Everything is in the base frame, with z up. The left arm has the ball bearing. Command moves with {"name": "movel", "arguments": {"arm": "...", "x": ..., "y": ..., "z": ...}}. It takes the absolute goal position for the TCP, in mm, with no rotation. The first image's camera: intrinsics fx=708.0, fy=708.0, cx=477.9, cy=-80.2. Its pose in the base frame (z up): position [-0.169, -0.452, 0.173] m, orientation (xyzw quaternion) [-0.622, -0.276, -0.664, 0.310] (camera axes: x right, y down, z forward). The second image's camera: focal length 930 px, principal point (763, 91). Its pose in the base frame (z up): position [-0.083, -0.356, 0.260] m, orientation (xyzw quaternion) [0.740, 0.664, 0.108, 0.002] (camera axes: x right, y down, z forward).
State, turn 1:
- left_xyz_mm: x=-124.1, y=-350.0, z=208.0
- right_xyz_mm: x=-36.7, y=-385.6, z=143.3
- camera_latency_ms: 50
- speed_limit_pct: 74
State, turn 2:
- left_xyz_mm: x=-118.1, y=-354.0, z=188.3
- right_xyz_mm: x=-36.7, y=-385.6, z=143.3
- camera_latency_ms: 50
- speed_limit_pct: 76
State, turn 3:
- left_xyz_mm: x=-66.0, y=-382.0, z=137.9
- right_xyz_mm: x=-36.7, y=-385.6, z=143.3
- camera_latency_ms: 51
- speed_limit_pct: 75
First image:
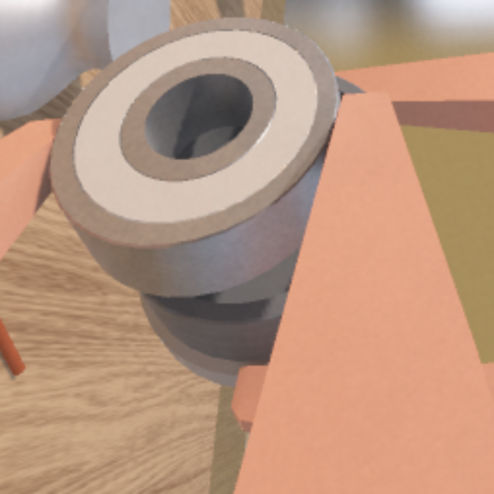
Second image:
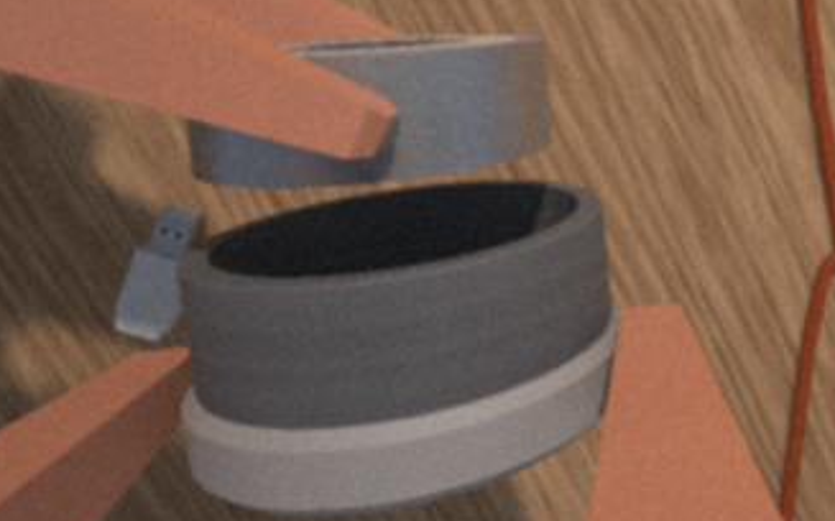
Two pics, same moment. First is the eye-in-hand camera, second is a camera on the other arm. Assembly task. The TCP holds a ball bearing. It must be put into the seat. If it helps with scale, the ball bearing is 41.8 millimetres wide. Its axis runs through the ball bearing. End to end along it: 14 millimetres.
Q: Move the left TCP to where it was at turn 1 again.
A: {"name": "movel", "arguments": {"arm": "left", "x": -124.1, "y": -350.0, "z": 208.0}}
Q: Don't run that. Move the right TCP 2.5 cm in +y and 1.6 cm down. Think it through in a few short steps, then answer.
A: Now at x=-36.7, y=-385.6, z=143.3
Move by x=0.0, y=25.0, z=-16.0
x: -36.7 + 0.0 = -36.7
y: -385.6 + 25.0 = -360.6
z: 143.3 - 16.0 = 127.3
Final answer: {"name": "movel", "arguments": {"arm": "right", "x": -36.7, "y": -360.6, "z": 127.3}}
